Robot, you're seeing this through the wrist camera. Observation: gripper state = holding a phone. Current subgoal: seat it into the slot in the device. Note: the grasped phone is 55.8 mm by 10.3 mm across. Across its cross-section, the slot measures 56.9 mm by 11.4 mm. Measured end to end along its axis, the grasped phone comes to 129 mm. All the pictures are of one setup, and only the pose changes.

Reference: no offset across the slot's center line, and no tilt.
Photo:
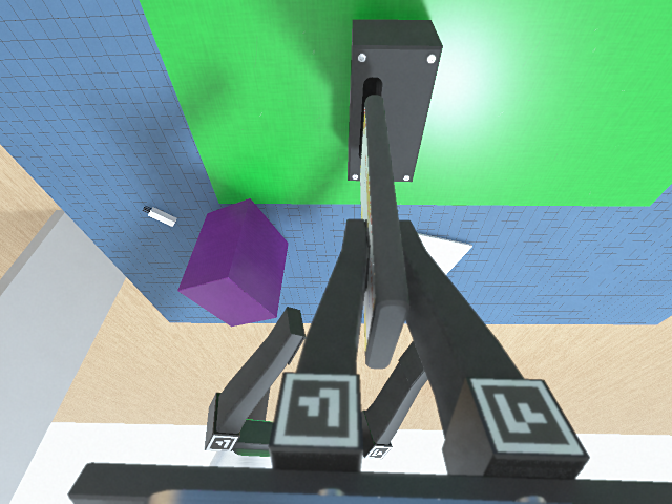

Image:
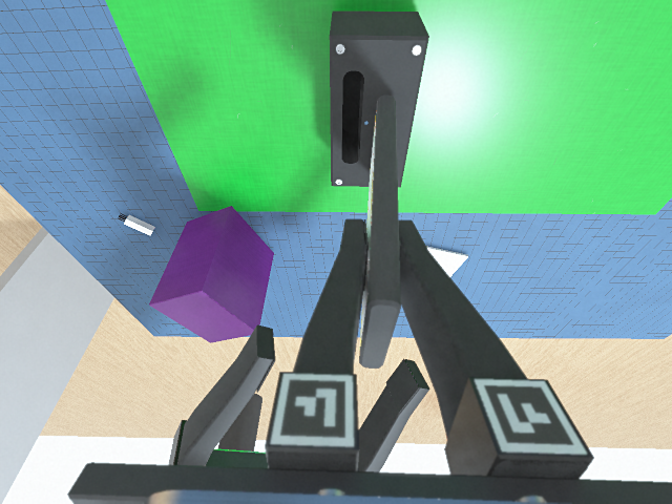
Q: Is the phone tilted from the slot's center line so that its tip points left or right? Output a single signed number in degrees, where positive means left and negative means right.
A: -4

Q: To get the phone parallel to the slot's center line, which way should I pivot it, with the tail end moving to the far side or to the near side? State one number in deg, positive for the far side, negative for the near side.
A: -1

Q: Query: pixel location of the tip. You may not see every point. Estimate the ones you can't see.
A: [381, 140]

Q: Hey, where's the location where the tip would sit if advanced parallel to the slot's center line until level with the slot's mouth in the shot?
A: [381, 137]

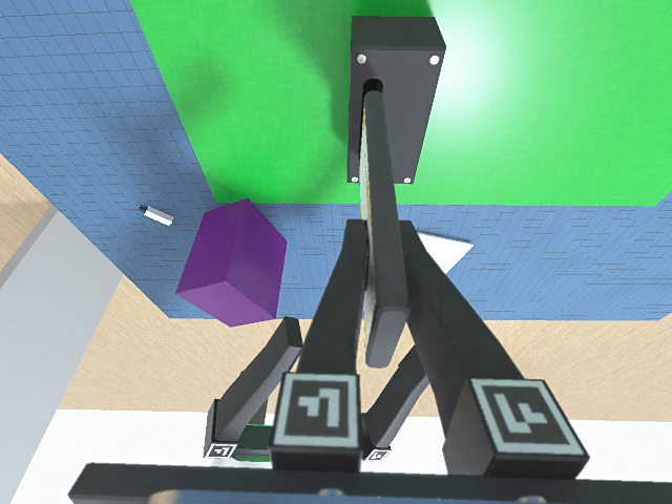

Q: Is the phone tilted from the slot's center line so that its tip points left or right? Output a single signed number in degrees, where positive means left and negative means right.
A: 0

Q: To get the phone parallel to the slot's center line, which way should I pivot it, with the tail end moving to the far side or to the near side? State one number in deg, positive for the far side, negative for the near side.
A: 0

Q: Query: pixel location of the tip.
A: [370, 135]

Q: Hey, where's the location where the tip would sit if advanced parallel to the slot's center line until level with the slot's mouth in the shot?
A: [369, 124]

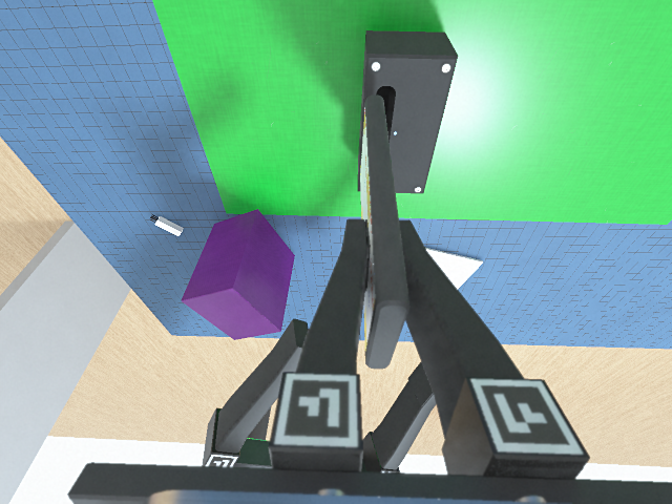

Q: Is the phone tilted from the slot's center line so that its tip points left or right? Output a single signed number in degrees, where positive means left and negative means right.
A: 1

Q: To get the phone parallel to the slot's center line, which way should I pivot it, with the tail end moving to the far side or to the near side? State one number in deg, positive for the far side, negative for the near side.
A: -3

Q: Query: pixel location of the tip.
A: [370, 139]

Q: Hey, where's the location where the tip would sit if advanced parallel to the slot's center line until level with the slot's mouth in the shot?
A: [370, 129]

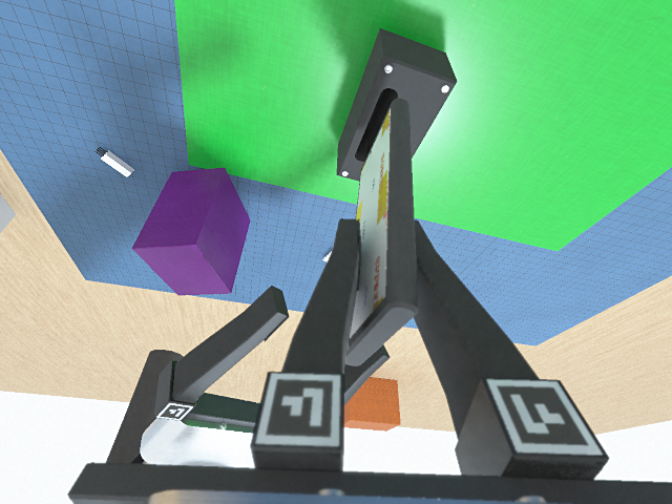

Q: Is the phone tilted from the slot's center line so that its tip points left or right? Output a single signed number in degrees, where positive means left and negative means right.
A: -4

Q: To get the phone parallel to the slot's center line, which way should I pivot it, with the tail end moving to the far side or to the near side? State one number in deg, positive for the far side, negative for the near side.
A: 2

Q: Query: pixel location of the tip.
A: [382, 140]

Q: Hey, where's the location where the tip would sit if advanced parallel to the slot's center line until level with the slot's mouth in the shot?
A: [380, 114]
